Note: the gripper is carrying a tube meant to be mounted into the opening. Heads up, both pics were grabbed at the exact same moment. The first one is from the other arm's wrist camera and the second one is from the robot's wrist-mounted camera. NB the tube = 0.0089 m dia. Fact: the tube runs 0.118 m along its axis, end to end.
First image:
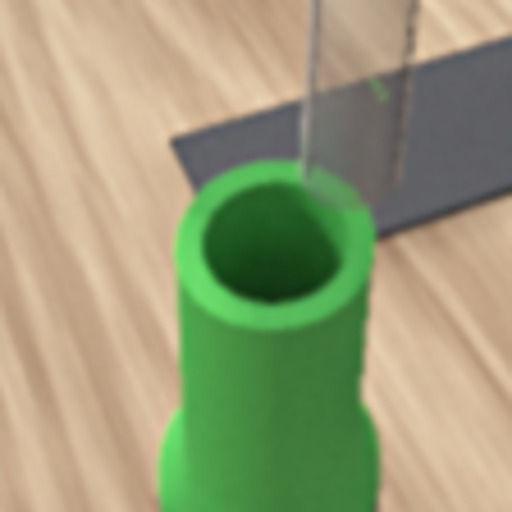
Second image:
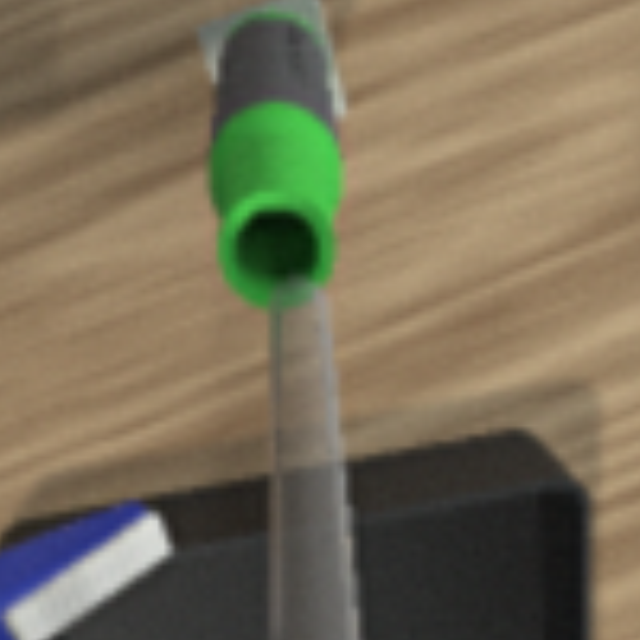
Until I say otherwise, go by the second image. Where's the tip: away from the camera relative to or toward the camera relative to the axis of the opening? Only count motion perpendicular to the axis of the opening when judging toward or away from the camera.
Away

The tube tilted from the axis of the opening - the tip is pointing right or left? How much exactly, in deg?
0°

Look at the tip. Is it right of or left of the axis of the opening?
Right

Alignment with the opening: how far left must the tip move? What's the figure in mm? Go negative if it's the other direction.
+3.0
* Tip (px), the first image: (350, 169)
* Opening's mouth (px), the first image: (275, 241)
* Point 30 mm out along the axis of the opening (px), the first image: (281, 5)
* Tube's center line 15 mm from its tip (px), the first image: (360, 55)
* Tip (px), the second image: (298, 308)
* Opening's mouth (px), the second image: (276, 251)
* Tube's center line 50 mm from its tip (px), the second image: (306, 456)
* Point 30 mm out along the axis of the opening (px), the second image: (278, 324)
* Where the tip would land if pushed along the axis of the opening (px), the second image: (298, 297)
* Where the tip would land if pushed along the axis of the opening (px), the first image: (348, 204)
